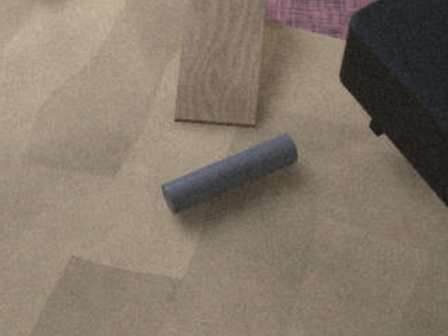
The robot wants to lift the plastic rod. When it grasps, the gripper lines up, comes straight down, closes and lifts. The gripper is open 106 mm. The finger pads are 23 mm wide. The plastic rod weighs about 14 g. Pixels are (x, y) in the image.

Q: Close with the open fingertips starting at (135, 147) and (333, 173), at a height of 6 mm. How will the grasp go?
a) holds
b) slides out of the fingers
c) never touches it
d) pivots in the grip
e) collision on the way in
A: a
